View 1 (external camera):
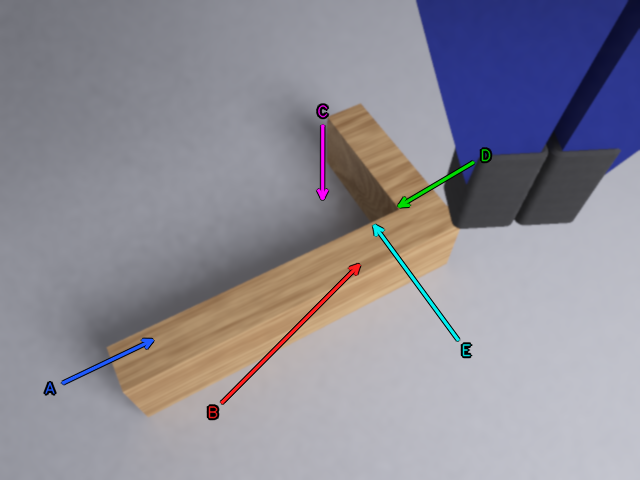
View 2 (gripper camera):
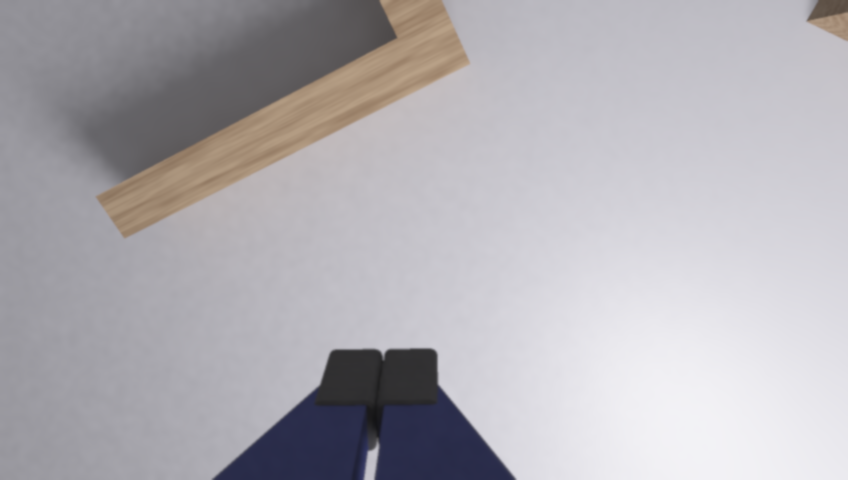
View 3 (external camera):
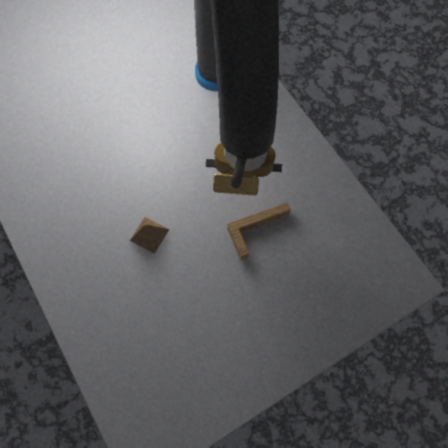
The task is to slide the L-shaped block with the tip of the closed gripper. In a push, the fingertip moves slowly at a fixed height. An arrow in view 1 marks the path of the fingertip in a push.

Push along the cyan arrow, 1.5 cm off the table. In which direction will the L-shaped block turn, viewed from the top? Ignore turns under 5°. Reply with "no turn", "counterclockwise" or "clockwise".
counterclockwise
